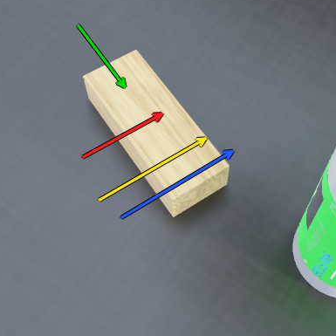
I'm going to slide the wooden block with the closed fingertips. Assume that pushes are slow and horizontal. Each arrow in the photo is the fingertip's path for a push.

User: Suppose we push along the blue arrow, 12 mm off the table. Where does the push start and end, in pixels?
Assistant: From (121, 217) to (232, 151)

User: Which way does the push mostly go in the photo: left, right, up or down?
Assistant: right

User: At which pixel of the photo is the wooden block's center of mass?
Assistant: (153, 129)

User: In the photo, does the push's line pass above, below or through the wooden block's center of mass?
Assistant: Below it

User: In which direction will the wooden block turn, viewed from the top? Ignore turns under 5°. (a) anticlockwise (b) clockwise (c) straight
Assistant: a
